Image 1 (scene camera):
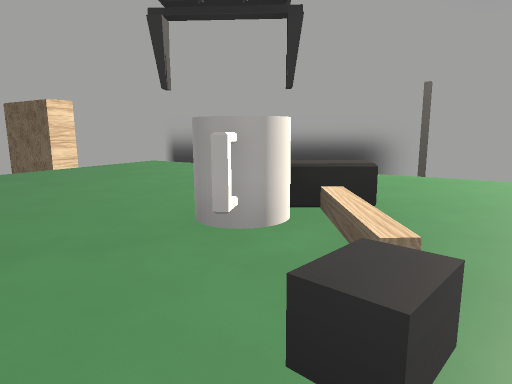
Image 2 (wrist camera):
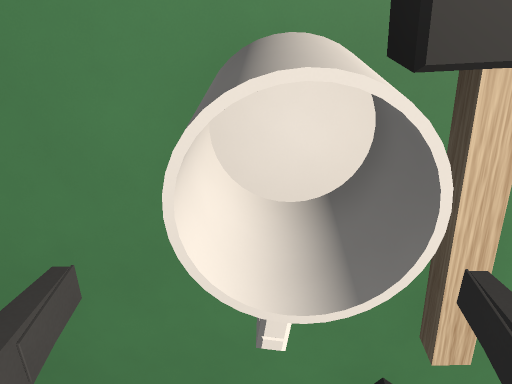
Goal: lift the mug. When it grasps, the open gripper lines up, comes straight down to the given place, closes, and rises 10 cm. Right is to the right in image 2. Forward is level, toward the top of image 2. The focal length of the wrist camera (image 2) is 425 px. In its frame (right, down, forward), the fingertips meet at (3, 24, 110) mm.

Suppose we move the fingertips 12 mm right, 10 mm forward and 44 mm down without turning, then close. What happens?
It's held firmly, and lifts cleanly.
